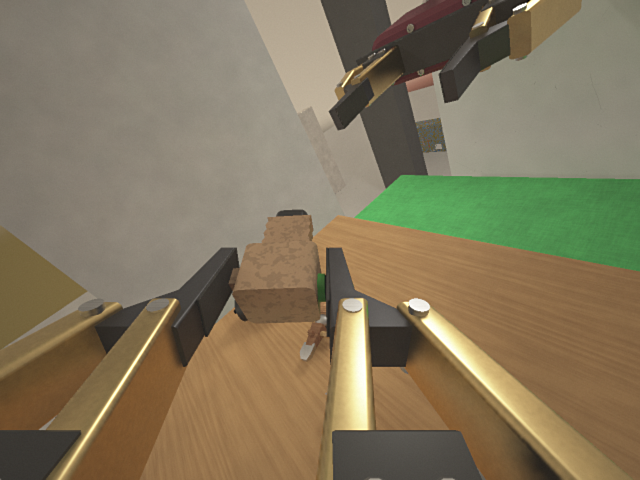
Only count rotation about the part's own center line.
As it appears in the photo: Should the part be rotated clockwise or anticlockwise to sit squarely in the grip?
Clockwise
